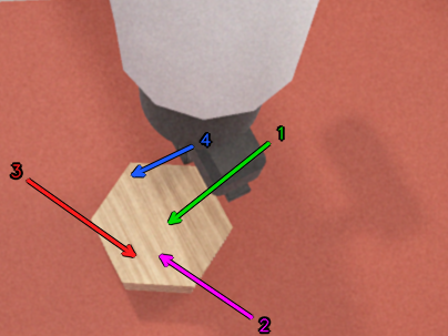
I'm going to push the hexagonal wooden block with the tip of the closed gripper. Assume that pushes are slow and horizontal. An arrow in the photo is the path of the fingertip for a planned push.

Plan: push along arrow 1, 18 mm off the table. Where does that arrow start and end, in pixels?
From (268, 143) to (170, 222)

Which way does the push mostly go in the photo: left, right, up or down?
left

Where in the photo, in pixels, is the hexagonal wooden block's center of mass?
(161, 230)

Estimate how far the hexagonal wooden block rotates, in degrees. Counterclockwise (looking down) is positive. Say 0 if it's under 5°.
0
